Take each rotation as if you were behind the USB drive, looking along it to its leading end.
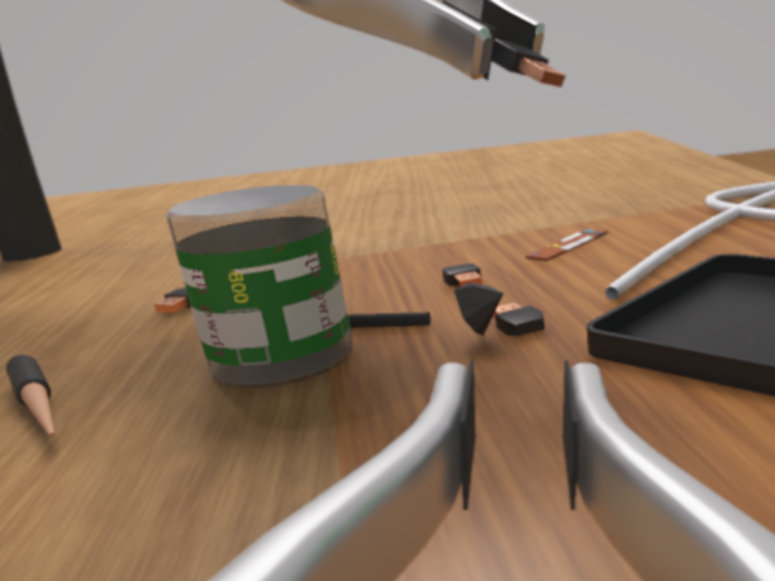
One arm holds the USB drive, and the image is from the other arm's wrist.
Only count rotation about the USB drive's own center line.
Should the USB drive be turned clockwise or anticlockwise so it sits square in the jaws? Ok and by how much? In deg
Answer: 14.5° clockwise
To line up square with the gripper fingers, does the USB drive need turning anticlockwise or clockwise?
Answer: Clockwise
